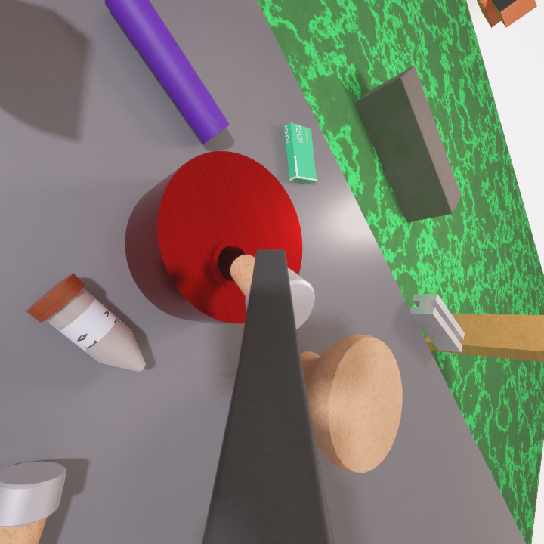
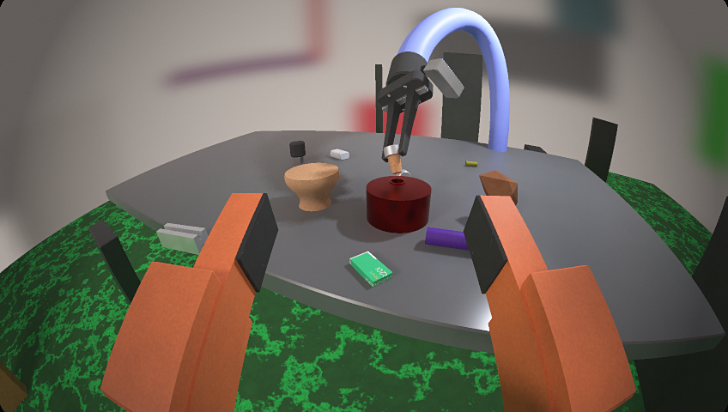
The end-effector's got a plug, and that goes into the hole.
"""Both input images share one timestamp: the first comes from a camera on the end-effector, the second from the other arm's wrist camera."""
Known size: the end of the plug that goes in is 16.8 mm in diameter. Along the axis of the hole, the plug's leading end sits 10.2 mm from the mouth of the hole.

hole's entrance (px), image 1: (233, 263)
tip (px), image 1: (243, 268)
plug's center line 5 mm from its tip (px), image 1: (248, 272)
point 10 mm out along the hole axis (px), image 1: (245, 261)
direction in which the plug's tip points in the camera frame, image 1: [-0.53, -0.43, 0.73]
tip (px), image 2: (397, 172)
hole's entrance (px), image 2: (397, 180)
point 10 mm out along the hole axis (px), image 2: (397, 173)
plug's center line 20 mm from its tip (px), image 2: (394, 158)
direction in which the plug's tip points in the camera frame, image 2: [0.19, 0.98, -0.04]
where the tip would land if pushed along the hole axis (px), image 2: (397, 180)
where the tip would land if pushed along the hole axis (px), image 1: (230, 270)

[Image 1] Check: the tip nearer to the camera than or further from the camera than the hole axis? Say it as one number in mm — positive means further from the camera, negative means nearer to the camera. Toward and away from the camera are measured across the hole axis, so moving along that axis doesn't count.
-2.1

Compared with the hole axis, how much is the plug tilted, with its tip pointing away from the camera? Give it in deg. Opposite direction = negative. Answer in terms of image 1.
10

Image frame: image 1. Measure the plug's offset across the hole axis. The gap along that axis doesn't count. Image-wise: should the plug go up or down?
Up

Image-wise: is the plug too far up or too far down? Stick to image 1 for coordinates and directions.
Too far down

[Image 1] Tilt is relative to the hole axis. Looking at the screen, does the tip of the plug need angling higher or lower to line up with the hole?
Lower

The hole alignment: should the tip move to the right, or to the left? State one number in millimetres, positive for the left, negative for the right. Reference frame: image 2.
-0.5

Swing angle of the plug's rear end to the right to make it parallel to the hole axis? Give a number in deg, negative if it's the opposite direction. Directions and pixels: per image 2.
14

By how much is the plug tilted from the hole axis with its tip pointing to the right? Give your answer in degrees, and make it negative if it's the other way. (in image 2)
14
